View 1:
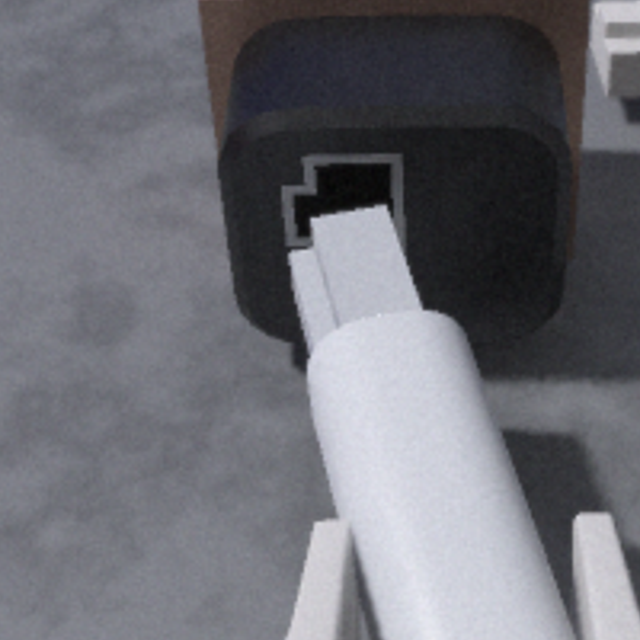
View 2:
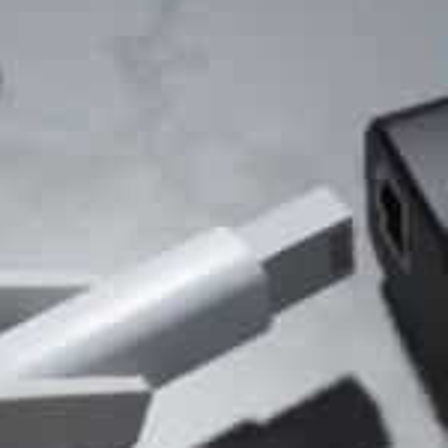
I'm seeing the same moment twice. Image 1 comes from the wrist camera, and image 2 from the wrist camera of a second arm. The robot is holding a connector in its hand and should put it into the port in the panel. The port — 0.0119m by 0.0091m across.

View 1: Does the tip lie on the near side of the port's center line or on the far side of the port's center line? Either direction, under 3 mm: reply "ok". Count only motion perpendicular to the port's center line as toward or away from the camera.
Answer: ok

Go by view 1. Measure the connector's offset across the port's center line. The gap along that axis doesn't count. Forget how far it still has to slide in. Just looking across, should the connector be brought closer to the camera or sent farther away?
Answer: farther away

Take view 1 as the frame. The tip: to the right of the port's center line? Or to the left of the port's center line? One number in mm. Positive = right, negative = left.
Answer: -0.1

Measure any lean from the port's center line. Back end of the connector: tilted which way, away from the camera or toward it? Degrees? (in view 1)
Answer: Toward the camera, 2°

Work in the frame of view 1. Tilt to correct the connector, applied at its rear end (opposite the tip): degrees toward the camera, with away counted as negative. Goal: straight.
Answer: -2°

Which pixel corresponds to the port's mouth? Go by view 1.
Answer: (355, 214)

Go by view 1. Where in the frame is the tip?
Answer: (352, 260)

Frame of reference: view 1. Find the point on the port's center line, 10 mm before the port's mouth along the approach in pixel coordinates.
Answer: (352, 285)

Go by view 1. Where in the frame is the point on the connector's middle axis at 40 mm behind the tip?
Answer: (461, 613)

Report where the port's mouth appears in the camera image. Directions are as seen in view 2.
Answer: (394, 217)

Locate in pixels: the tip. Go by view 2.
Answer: (341, 229)

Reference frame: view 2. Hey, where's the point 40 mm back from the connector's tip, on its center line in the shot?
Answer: (81, 361)

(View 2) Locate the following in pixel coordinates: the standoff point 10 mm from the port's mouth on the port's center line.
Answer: (326, 238)

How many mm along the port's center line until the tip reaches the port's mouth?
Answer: 7.8 mm

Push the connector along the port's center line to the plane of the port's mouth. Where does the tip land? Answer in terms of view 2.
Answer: (394, 212)

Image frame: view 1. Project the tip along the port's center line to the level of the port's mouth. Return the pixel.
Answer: (354, 206)
